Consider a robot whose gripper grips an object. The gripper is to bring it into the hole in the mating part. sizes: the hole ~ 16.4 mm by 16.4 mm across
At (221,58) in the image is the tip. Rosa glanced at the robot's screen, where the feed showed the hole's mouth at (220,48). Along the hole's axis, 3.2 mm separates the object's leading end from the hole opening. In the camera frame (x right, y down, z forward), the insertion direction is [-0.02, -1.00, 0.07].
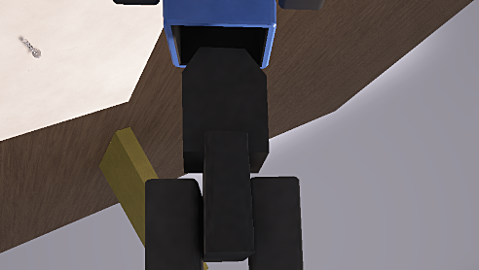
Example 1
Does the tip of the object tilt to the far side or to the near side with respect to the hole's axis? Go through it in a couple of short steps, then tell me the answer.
If it were straight, the object would be seen about 66° from end-on
It's seen about 63° from end-on
Its rear end leans 66 - 63 = 3° to the near side, so its tip points to the far side
Answer: far side
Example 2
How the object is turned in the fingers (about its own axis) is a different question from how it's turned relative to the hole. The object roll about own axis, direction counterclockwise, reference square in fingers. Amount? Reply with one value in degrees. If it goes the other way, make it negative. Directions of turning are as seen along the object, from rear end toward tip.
-5
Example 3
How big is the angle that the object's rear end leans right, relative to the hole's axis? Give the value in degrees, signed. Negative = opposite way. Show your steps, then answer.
Tip at (221,58)
30 mm back along its center line: (225,217)
If it were straight, that would be at (223,218)
The difference has a component of 1.8 px right
At about 5.58 px/mm, that's 1.8 / 5.58 = 0.3 mm
Its rear end leans asin(0.3 / 30) = 1° that way, so its tip points left
Answer: 1
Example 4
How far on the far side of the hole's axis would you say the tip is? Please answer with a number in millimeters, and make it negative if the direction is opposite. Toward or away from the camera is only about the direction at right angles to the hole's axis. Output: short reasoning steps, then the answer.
Tip at (221,58), hole at (220,48)
Gap along the axis ≈ 3.2 mm
Pushed straight in, it lands at (221,42)
Its miss has a component of 6.1 px to the near side
Scale that way ≈ 2.37 px/mm
Offset = 6.1 / 2.37 = 2.6 mm
Answer: -2.6
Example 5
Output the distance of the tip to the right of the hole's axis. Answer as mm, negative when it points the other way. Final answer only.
0.1
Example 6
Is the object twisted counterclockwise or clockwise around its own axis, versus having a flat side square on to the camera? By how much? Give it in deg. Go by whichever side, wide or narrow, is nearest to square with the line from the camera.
clockwise, 4°
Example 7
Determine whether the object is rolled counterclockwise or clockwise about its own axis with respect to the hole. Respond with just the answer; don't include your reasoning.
clockwise
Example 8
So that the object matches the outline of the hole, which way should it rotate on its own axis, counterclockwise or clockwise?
counterclockwise
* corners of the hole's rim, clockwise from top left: (172,26), (266,28), (260,66), (180,64)
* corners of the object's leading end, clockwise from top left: (199,46), (244,48), (240,68), (199,67)
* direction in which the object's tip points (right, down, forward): [-0.04, -0.99, 0.13]
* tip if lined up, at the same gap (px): (220,64)
